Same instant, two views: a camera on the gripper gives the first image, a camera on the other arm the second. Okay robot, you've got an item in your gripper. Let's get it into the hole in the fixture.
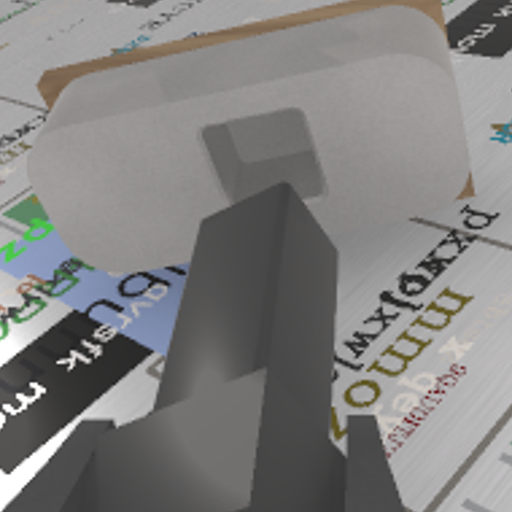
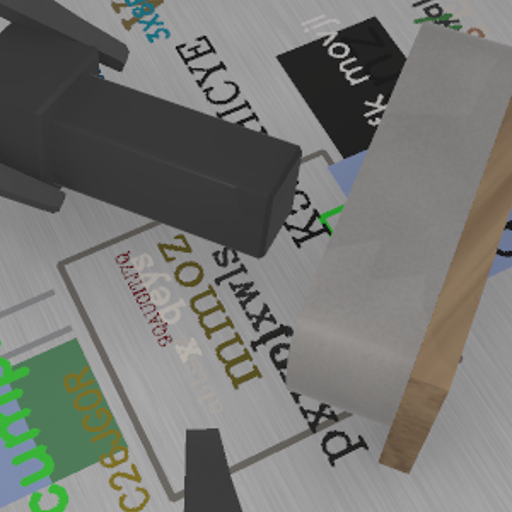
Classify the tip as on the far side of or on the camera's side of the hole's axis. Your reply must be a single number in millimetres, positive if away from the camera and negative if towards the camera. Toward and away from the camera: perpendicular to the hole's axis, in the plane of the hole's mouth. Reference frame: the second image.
5

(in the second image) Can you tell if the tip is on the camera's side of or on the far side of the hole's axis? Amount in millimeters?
far side, 5 mm

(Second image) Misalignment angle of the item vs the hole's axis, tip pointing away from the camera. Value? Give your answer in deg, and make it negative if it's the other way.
-1

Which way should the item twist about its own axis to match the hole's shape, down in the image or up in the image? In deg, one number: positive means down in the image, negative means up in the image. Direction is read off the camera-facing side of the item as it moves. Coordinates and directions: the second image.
15

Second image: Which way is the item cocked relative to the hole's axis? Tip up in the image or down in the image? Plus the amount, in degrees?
down, 1°

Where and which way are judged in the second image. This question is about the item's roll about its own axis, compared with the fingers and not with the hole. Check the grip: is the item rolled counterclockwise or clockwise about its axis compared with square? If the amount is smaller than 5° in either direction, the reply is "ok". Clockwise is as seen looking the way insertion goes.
counterclockwise
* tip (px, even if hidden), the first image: [270, 236]
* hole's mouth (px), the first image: [264, 165]
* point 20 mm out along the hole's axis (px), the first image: [256, 222]
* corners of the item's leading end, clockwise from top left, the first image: [204, 220], [285, 182], [334, 251], [257, 285]
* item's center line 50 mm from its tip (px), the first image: [241, 438]
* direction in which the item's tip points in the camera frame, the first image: [-0.01, -0.67, 0.74]
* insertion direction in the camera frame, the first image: [-0.03, -0.66, 0.75]
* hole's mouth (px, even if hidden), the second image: [354, 209]
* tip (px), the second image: [283, 204]
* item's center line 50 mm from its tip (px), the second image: [84, 133]
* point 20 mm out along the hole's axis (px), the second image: [267, 180]
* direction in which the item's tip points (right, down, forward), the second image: [0.92, 0.35, -0.19]
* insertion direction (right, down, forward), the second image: [0.93, 0.34, -0.18]
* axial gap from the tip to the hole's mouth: 16 mm
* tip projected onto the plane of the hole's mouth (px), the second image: [350, 226]
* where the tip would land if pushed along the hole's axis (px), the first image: [276, 190]
